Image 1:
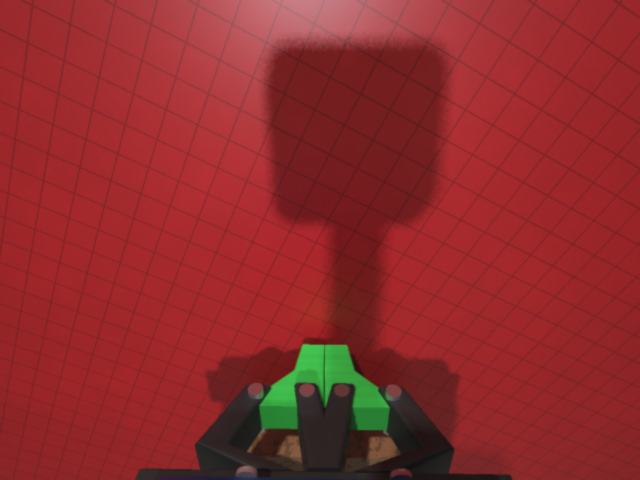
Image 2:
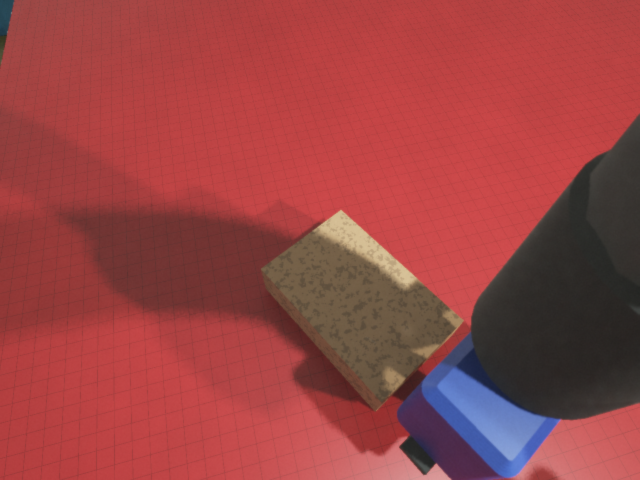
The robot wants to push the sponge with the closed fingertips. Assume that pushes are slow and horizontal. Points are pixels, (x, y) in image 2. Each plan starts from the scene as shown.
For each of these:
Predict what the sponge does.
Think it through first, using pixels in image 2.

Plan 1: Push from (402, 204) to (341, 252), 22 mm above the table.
Center of mass: (356, 303)
Looking along the push, its line passes 28 mm right of the center of mass.
Pushing on the right turns it counterclockwise.
Answer: It slides, and turns counterclockwise by about 20° (seen from above).

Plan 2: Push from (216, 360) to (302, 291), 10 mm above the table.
Center of mass: (356, 303)
Looking along the push, its line passes 28 mm left of the center of mass.
Pushing on the left turns it clockwise.
Answer: It slides, and turns clockwise by about 25° (seen from above).

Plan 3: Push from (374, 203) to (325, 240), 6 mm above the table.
Center of mass: (356, 303)
Looking along the push, its line passes 48 mm right of the center of mass.
Pushing on the right turns it counterclockwise.
Answer: It slides, and turns counterclockwise by about 25° (seen from above).

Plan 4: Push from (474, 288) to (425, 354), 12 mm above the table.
Center of mass: (356, 303)
Looking along the push, its line passes 47 mm left of the center of mass.
Pushing on the left turns it clockwise.
Answer: It slides, and turns clockwise by about 35° (seen from above).
